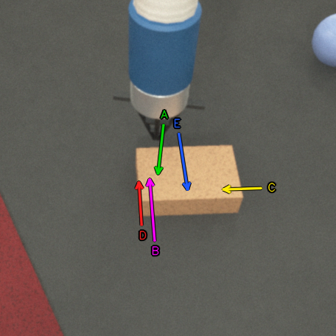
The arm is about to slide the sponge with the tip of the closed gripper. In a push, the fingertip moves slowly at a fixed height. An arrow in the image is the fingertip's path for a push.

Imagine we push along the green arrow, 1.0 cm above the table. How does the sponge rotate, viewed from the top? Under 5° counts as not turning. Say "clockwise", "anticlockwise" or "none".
anticlockwise
